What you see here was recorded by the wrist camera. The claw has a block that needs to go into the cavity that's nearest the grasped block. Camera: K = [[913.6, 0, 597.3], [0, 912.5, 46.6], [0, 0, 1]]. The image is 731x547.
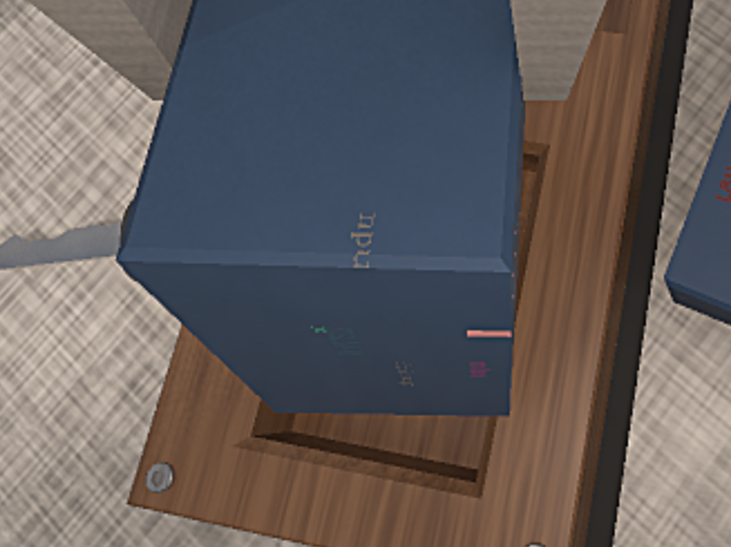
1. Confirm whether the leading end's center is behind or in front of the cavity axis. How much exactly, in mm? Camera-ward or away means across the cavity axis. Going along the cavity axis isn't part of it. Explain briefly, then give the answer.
Leading end at (412, 255), cavity at (396, 289)
Gap along the axis ≈ 12.8 mm
Pushed straight in, it lands at (433, 264)
Its miss has a component of 24.8 px toward the viewer
Scale that way ≈ 5.16 px/mm
Offset = 24.8 / 5.16 = 4.8 mm
=> In front, 4.8 mm
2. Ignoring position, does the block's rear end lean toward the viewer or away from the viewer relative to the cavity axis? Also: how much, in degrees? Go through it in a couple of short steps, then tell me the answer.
Leading end at (412, 255)
50 mm back along its center line: (378, 118)
If it were straight, that would be at (289, 202)
The difference has a component of 40.1 px toward the viewer
At about 7.5 px/mm, that's 40.1 / 7.5 = 5.3 mm
Its rear end leans asin(5.3 / 50) = 6° that way, so its leading end points away from the viewer
=> Toward, 6°
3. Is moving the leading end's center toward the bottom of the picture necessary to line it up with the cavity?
Yes
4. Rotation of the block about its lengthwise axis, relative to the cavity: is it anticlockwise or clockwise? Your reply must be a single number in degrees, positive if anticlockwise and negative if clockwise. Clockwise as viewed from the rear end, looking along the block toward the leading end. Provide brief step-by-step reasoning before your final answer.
Across its leading end, its midline runs from (311, 252) to (512, 258)
Matched to the cavity, that would run from (316, 236) to (509, 275)
So it's rolled about 10° anticlockwise
=> 10
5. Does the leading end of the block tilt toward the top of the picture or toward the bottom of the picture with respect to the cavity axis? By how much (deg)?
Down, 15°
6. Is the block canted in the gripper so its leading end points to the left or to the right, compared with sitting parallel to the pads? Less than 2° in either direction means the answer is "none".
Left
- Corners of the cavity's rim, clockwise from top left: (331, 123), (537, 153), (472, 484), (245, 436)
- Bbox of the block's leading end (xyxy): [284, 122, 519, 411]
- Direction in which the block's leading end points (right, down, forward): [-0.08, 0.54, 0.84]
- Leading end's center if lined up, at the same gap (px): (373, 282)
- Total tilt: 17°
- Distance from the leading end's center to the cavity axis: 8.0 mm
